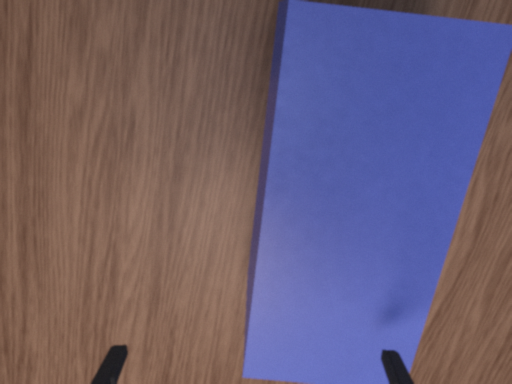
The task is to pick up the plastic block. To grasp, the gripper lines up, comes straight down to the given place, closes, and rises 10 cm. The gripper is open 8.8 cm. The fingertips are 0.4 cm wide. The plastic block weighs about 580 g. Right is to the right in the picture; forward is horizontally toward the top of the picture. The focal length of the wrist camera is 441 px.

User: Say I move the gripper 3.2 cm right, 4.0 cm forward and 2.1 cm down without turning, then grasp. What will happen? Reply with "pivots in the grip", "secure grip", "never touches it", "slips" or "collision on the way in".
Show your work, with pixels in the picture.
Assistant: Open fingertips: [222, 219] and [470, 224]
Their height above the table: 6.4 cm
Way in: clear.
The fingers overlap it by 0.9 cm from their tips.
Width at the pads: 6.4 cm
Once gripped, the pads press on it about 5° from head-on.
Weight: about 580 g
Center of mass: [339, 190], 0.1 cm horizontally from the middle of where it's gripped
The pads can hold that.
Answer: secure grip
